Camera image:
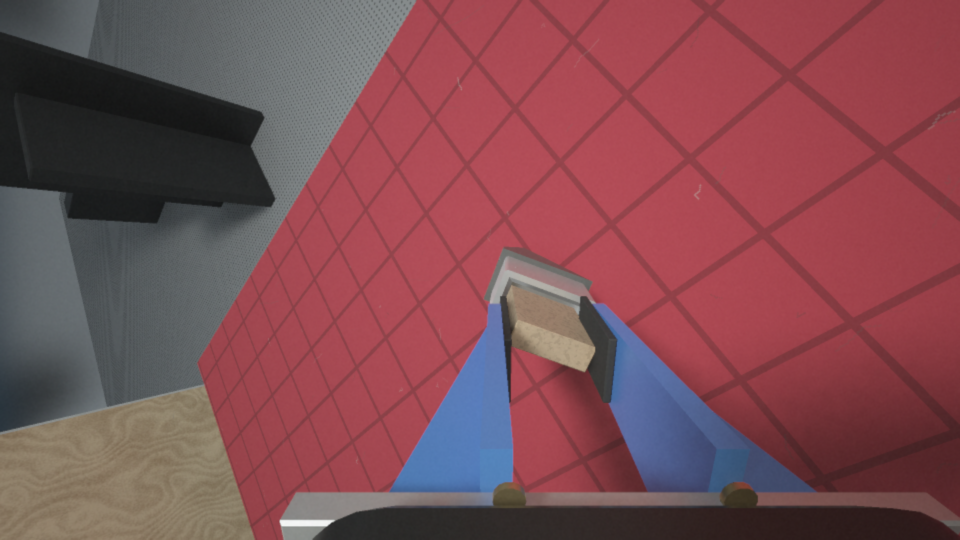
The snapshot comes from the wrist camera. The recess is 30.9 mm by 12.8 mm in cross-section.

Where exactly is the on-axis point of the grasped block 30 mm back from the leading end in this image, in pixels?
(549, 339)

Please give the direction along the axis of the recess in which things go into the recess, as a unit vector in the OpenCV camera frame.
[0.05, -0.26, 0.96]

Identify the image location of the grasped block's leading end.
(538, 306)

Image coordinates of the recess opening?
(541, 309)

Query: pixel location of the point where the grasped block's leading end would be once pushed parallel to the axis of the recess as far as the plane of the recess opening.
(538, 305)

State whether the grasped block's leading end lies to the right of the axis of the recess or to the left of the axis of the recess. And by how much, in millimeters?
left, 1 mm

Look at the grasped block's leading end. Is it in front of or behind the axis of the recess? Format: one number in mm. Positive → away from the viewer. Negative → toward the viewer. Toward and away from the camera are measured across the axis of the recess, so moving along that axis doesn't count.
-2

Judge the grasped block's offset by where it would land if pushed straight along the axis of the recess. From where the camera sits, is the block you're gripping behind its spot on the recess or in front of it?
In front

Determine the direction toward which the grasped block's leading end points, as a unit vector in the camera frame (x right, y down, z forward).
[0.00, -0.28, 0.96]

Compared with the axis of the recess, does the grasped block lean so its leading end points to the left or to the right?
left

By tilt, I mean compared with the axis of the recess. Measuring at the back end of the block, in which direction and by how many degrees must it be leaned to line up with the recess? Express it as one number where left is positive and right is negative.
+3°

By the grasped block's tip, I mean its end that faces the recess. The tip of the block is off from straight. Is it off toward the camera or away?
toward

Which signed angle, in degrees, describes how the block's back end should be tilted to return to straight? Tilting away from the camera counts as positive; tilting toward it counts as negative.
-2°

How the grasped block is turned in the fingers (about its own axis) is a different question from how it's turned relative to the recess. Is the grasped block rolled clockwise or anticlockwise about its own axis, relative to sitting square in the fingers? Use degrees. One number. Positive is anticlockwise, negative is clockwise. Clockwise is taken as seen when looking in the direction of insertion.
-21
